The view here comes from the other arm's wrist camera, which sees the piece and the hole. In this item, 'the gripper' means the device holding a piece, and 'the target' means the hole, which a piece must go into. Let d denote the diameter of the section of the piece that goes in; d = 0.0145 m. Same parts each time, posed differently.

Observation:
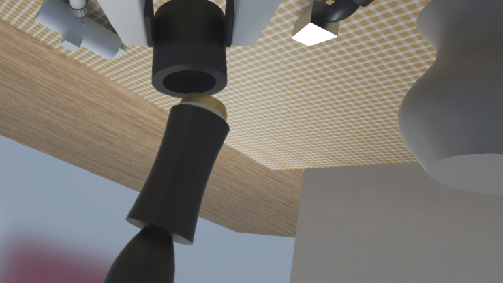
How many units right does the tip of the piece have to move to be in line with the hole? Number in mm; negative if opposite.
-4.7
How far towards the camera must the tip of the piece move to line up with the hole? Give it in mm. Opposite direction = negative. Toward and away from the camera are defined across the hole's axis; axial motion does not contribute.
+0.9
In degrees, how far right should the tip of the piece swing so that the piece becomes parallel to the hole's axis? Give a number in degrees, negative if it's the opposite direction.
-19
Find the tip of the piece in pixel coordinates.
(205, 104)

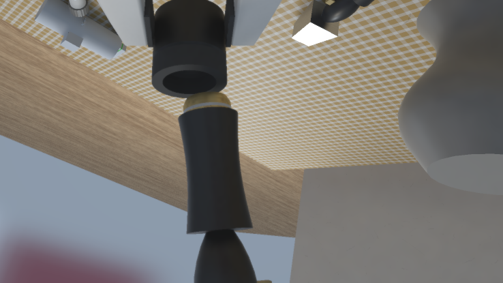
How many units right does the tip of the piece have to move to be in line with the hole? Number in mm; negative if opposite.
-5.0
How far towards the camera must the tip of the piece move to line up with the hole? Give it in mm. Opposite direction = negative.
+4.3
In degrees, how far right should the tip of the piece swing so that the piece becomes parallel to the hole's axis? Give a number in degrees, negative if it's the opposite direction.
+5
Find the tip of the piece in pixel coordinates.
(206, 99)

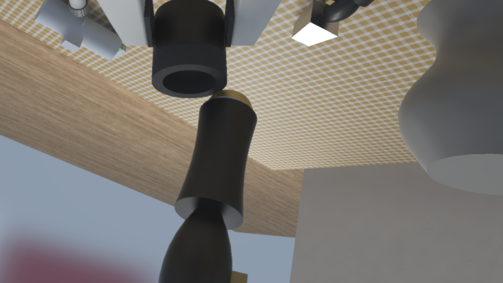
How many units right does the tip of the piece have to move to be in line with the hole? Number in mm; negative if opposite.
-12.6
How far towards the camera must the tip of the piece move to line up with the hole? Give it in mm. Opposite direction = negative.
+10.5
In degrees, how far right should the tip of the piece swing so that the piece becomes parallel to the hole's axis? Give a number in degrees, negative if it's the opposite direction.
-12
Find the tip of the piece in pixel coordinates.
(230, 102)
